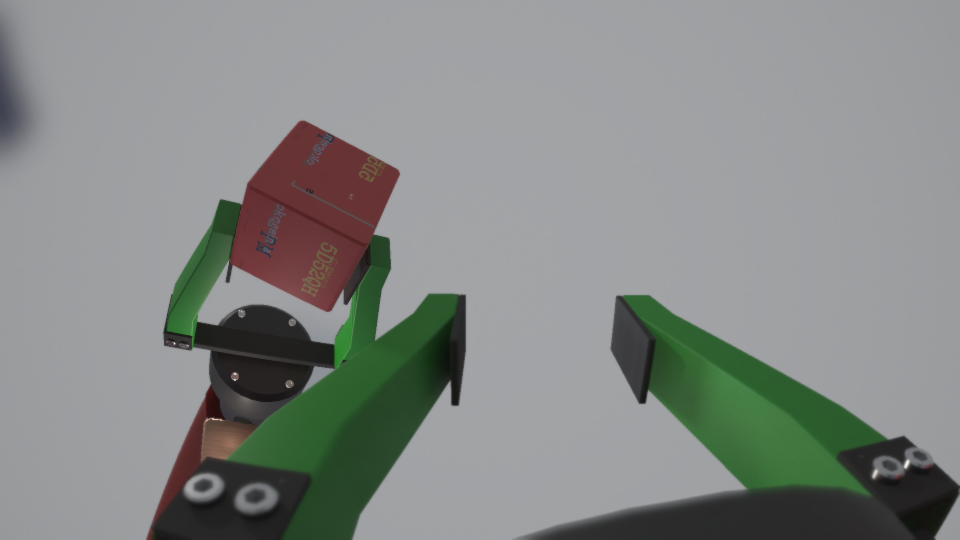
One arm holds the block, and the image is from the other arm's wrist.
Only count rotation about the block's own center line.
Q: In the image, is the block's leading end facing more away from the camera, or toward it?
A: Toward

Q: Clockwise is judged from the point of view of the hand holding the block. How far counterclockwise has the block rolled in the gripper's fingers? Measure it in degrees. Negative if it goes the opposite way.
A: 19

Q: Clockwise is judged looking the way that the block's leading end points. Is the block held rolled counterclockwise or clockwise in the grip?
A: Counterclockwise

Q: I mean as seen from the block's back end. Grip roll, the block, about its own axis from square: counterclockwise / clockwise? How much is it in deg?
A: Counterclockwise, 19°
